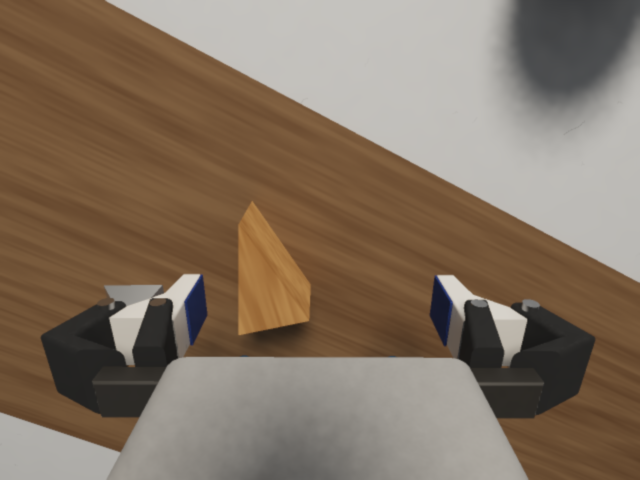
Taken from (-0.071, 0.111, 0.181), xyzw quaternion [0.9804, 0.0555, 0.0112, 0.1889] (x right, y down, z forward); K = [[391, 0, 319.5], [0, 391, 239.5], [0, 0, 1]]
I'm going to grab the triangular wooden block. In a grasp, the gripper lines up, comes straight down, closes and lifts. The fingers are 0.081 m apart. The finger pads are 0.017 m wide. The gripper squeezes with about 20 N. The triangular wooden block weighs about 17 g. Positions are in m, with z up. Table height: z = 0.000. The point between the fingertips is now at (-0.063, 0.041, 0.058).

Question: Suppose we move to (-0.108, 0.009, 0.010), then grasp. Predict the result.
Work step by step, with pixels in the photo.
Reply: Open fingertips: (140, 293) and (303, 294)
Their height above the table: 0.010 m
Way in: a finger hits the triangular wooden block at (301, 309).
Answer: A finger hits the triangular wooden block on the way in.

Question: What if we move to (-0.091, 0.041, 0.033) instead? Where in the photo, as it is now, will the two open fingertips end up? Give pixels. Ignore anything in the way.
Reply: (154, 258) and (349, 259)

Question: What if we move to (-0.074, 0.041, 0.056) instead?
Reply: (176, 289) and (400, 289)

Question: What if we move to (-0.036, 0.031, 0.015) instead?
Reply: (288, 273) and (459, 274)
